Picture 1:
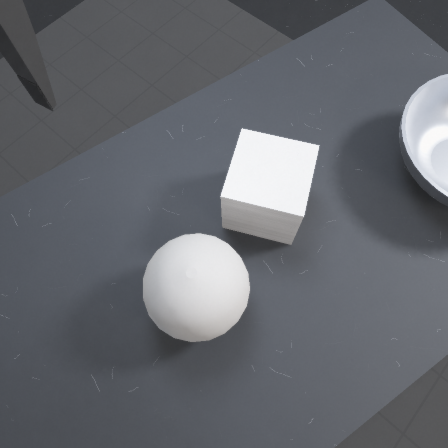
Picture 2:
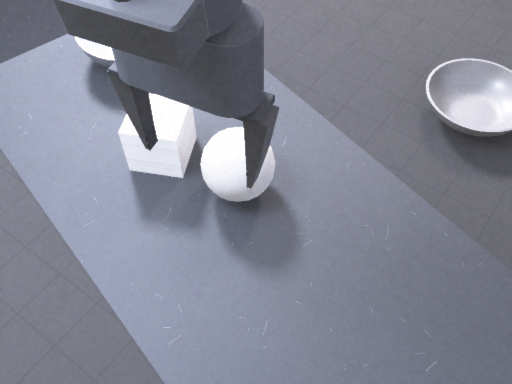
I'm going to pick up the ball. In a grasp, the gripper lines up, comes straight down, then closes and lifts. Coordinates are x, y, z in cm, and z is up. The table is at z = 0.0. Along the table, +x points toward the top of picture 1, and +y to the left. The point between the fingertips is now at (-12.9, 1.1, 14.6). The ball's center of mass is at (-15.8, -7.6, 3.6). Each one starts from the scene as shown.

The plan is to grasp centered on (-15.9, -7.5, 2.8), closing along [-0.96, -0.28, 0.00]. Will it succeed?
Yes.

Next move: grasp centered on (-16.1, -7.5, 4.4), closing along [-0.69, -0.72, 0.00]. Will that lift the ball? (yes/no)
yes

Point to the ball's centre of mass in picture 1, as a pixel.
(196, 286)
